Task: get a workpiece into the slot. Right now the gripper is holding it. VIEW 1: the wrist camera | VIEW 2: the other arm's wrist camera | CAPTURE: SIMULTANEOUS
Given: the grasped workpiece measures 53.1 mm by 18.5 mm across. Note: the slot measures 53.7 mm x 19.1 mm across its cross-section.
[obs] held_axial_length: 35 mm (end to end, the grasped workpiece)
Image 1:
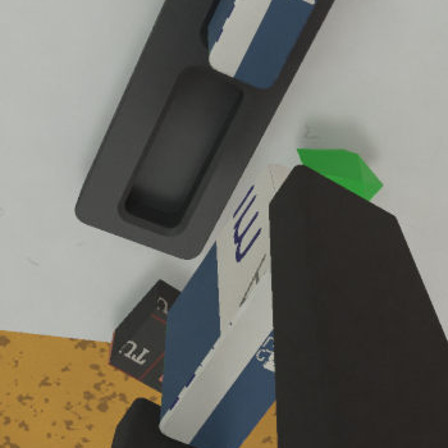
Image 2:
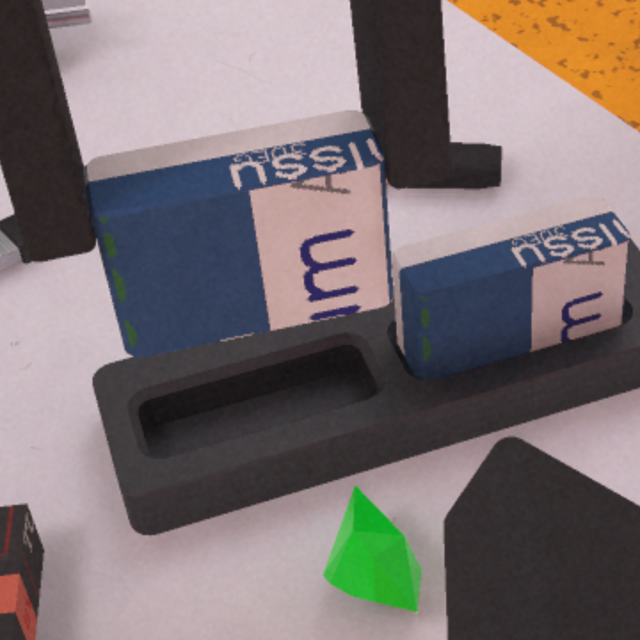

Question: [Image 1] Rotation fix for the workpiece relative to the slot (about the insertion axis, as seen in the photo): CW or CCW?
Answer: CCW
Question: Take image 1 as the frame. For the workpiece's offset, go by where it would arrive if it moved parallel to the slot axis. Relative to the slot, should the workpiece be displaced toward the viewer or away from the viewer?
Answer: Toward the viewer
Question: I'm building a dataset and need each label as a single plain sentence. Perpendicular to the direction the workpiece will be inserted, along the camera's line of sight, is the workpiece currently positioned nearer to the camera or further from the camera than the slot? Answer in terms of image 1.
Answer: It is positioned further from the camera.
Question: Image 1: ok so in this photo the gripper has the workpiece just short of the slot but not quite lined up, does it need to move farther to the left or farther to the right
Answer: farther to the left
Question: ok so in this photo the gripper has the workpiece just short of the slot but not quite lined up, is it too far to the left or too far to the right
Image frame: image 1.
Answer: too far to the right
